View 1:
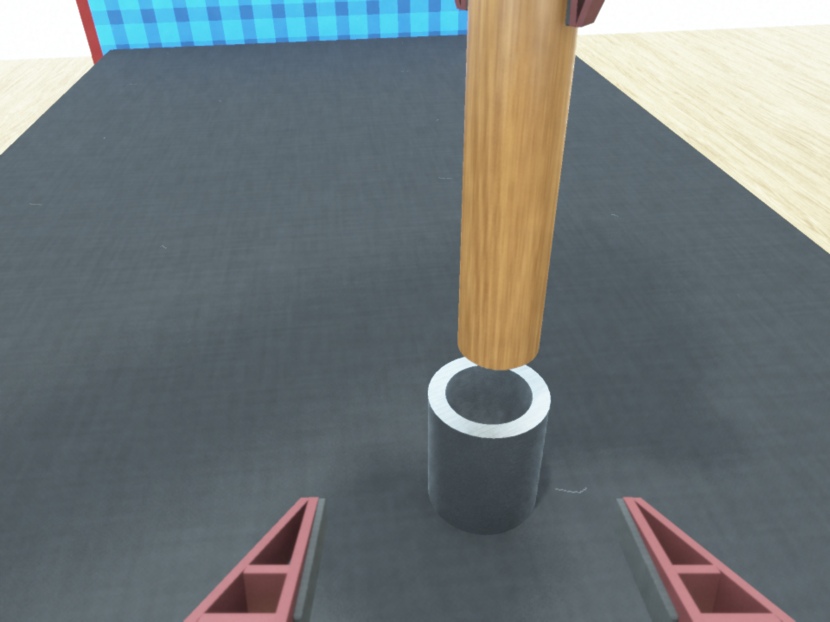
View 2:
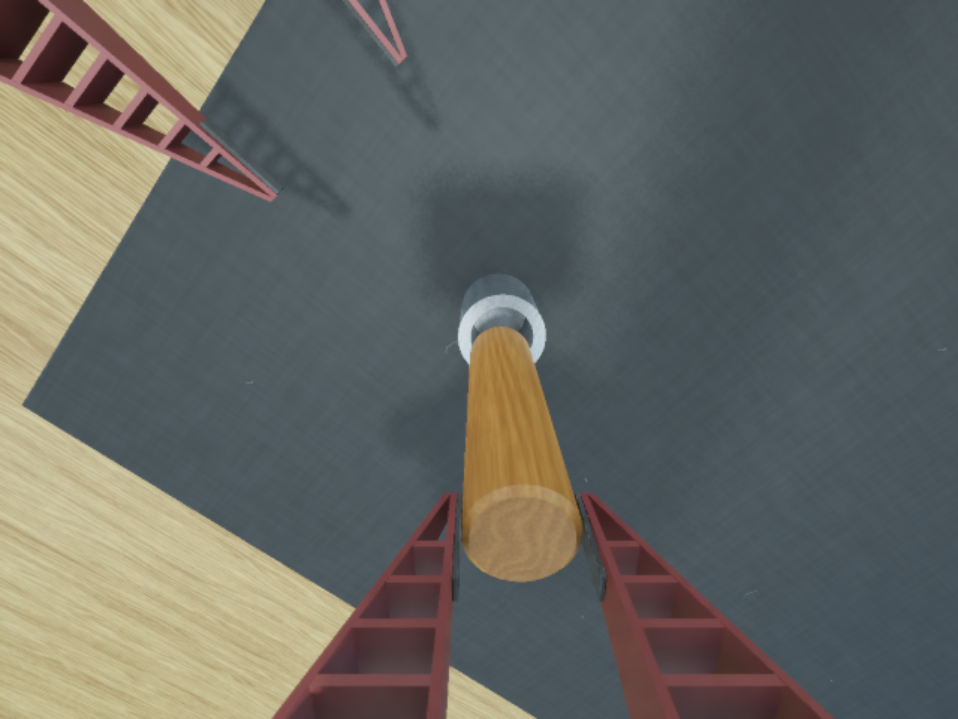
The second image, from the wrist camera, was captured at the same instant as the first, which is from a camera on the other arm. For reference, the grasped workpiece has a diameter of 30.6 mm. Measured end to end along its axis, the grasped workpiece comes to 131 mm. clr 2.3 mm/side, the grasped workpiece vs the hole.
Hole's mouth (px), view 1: (488, 393)
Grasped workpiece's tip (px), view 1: (497, 347)
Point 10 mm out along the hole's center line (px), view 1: (490, 374)
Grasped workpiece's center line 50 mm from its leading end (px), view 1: (506, 231)
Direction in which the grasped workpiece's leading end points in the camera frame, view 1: [0.01, 0.81, 0.58]
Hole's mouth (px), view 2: (501, 337)
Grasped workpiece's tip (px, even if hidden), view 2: (500, 354)
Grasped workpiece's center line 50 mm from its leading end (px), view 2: (505, 397)
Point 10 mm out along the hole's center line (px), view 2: (502, 343)
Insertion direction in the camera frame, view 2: [0.00, -0.37, 0.93]
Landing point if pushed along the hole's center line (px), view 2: (498, 338)
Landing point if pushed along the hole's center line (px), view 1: (494, 394)

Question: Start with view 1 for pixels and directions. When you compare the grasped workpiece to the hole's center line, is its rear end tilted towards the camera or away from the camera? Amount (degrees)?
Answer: 0 degrees

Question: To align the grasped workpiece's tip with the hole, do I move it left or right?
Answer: Left
